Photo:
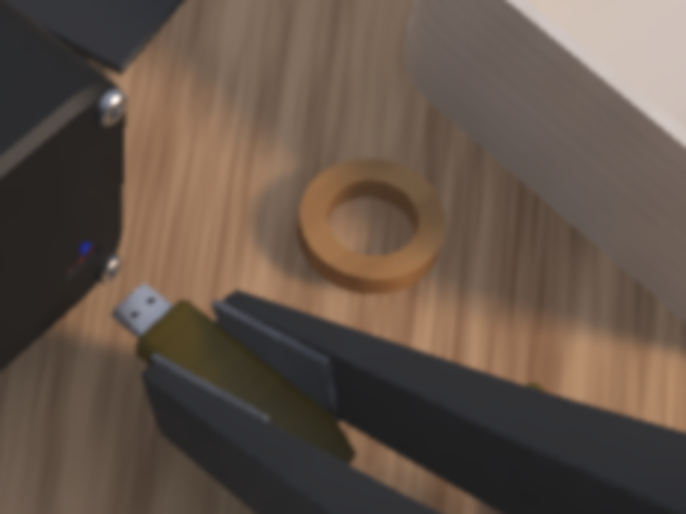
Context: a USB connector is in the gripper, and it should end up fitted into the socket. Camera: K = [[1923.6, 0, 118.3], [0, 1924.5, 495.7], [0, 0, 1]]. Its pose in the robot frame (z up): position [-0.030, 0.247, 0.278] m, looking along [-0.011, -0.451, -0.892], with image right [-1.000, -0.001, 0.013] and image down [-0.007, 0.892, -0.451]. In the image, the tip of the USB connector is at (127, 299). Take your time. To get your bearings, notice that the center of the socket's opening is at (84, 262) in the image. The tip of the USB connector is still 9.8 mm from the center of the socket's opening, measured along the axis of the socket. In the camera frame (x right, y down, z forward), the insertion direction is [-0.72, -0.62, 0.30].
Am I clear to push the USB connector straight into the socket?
Yes. It's lined up and straight, so push it straight in.
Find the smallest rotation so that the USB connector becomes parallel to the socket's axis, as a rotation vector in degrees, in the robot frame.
[0, 0, 0]
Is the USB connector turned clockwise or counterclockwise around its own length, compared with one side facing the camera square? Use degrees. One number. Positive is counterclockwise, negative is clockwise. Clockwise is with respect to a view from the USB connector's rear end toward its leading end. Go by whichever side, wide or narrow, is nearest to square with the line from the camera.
-25
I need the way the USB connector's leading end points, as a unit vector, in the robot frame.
[0.72, -0.69, 0.00]
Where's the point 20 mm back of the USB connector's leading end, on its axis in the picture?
(220, 374)
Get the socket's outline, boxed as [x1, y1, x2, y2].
[64, 244, 103, 281]
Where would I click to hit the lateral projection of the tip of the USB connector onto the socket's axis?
(128, 298)
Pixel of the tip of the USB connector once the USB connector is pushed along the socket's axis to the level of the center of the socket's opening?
(83, 264)
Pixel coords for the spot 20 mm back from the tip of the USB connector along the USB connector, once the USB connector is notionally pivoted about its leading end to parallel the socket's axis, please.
(220, 374)
